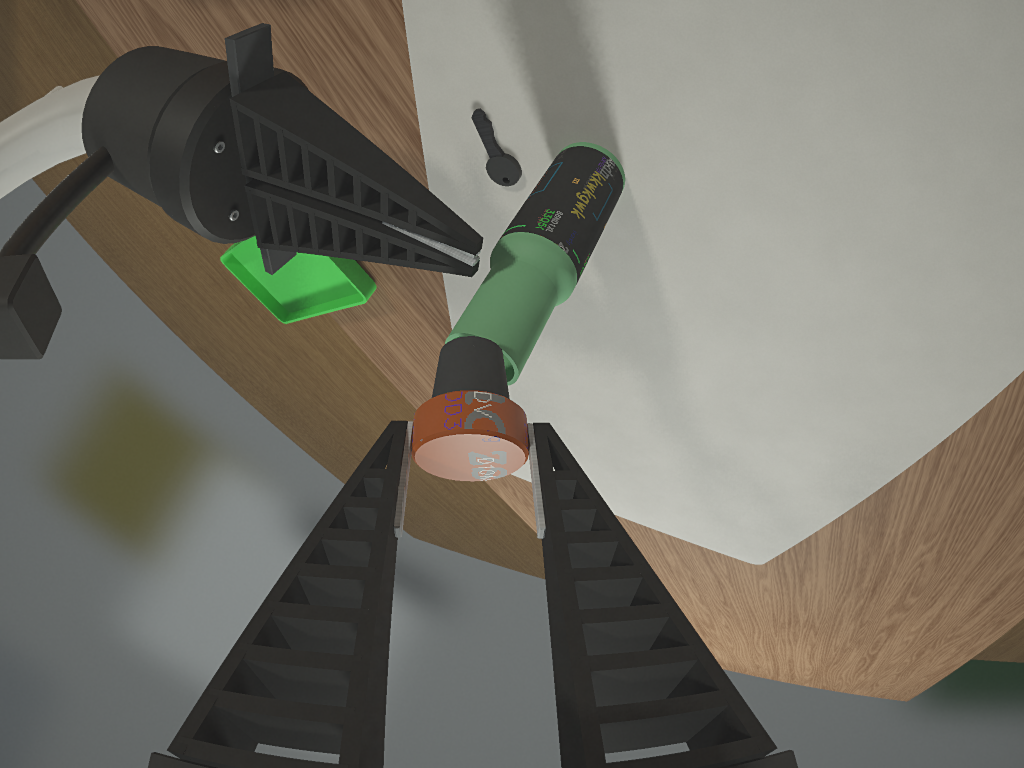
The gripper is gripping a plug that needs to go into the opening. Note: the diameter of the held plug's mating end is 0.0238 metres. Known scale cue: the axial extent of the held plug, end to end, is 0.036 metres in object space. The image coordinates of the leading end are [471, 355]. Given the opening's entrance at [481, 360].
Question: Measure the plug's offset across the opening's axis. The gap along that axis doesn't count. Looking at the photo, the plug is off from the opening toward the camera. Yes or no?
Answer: Yes
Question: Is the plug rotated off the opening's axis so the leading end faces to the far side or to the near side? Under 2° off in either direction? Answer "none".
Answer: Far side
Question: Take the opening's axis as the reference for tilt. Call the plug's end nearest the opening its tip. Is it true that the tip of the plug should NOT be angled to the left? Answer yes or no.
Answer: yes
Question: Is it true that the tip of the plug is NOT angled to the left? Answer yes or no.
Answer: no
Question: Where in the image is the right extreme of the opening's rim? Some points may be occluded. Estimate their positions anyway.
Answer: [512, 378]
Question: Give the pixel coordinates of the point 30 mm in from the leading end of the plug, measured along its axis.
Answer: [470, 440]
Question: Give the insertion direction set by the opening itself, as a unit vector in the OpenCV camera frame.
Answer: [0.40, -0.78, 0.48]
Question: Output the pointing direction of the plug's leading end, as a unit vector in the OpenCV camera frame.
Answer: [-0.03, -0.84, 0.55]
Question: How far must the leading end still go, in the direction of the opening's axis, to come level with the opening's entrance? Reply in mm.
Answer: 5.8 mm
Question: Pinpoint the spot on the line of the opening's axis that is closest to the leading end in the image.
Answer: [473, 373]
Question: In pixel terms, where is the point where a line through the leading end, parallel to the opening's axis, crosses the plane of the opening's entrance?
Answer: [479, 342]
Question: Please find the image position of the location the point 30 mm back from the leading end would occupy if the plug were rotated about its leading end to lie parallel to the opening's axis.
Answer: [426, 433]
